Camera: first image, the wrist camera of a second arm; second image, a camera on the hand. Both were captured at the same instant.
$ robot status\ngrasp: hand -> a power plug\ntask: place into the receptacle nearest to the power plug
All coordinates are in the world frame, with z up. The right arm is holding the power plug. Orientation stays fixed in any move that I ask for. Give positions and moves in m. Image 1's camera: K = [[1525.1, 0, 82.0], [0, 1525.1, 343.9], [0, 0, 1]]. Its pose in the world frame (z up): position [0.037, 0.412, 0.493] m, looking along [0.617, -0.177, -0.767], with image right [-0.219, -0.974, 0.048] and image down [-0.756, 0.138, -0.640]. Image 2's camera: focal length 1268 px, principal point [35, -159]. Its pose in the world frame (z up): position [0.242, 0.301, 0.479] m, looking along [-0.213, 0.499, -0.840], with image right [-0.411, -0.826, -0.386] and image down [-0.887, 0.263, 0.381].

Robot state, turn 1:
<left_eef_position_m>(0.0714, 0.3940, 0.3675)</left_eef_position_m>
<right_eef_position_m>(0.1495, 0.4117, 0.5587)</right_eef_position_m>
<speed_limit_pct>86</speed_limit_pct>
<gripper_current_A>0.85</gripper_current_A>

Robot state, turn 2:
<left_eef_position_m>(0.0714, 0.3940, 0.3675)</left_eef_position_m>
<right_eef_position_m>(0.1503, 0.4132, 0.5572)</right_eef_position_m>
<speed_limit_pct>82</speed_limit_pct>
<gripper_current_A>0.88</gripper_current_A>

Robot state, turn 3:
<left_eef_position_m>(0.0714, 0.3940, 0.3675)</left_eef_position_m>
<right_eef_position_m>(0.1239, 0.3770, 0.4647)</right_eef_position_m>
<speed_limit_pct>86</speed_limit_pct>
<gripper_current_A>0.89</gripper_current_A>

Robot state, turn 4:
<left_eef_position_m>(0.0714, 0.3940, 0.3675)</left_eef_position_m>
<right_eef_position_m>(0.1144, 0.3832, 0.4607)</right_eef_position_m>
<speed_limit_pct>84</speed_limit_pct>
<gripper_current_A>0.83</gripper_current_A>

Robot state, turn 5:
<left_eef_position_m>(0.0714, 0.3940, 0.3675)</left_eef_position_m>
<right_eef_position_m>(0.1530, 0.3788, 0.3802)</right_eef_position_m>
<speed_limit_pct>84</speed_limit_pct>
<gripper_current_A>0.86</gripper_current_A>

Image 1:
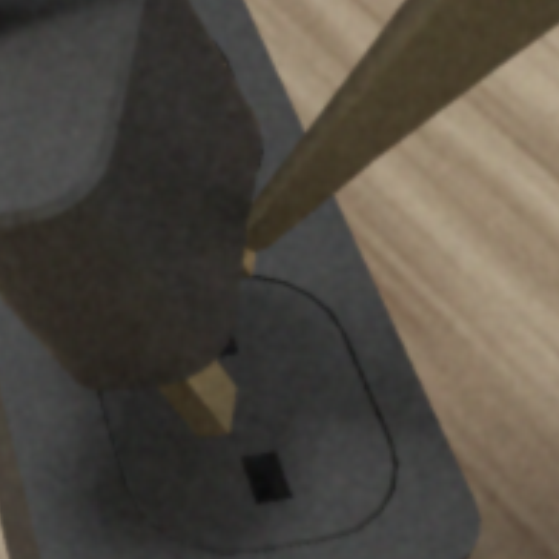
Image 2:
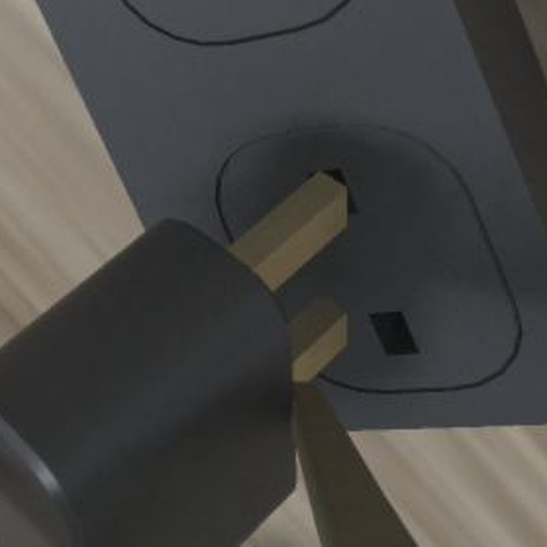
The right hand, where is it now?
(0.1530, 0.3788, 0.3802)

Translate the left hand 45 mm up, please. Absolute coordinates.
(0.0714, 0.3940, 0.4125)
